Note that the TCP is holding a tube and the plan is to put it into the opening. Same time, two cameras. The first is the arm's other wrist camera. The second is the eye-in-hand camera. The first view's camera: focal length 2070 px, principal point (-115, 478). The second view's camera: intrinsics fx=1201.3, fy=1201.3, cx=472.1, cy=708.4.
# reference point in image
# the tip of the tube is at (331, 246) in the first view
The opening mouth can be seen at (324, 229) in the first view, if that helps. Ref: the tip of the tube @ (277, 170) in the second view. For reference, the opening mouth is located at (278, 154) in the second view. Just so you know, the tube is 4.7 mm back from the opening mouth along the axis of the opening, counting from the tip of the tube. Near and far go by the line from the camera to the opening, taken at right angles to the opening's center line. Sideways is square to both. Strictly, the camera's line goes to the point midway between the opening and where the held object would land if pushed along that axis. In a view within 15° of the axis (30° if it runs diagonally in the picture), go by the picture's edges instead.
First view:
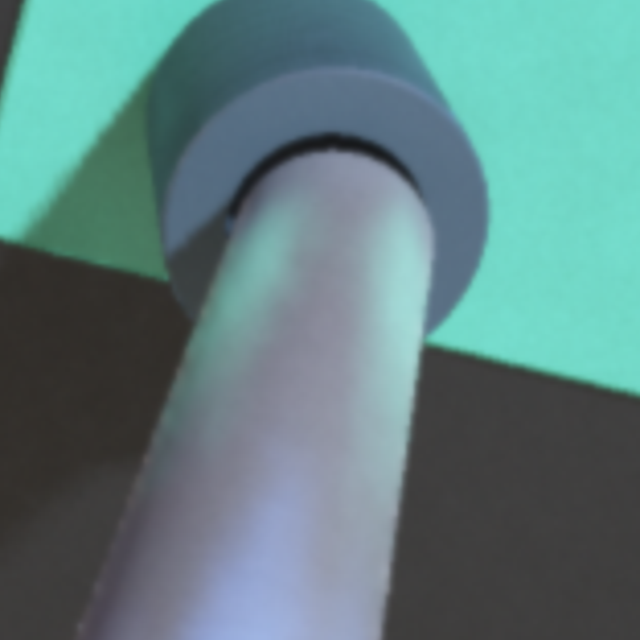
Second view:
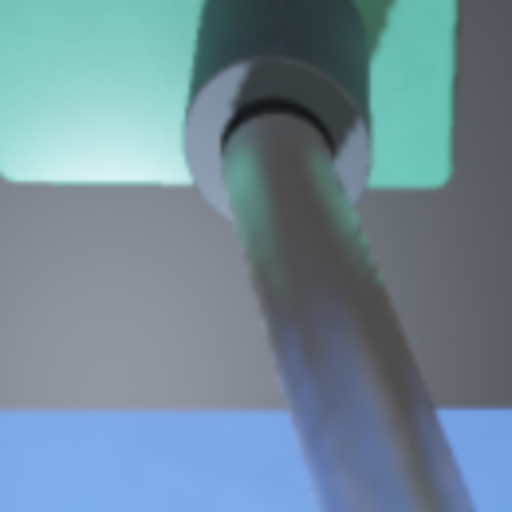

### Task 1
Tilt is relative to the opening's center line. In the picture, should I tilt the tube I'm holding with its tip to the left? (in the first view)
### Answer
Yes
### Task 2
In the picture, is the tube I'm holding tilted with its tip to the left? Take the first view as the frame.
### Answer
No
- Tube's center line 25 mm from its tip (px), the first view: (303, 356)
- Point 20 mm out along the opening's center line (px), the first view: (353, 313)
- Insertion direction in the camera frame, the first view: [0.07, -0.45, 0.89]
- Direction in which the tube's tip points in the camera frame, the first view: [0.27, -0.44, 0.86]
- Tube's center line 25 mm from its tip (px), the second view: (306, 255)
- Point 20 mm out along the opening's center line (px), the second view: (274, 226)
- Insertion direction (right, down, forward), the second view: [-0.06, -0.81, 0.59]
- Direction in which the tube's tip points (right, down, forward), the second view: [-0.27, -0.75, 0.60]
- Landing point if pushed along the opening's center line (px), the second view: (277, 154)
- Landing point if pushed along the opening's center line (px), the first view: (325, 228)
